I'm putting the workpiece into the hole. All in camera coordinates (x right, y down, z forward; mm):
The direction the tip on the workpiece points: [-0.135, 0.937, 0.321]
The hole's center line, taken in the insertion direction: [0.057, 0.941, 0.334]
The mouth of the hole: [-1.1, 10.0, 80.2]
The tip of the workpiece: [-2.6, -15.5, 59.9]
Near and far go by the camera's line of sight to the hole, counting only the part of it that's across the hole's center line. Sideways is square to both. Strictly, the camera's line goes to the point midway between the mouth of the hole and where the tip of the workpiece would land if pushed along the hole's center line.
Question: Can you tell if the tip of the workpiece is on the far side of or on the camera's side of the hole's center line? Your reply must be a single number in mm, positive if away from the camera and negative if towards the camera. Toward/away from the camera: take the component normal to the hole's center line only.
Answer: -11
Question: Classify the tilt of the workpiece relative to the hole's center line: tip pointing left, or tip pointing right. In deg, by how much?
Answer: Left, 11.0°
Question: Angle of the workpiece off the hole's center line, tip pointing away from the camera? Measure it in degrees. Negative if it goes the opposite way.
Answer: -0.1
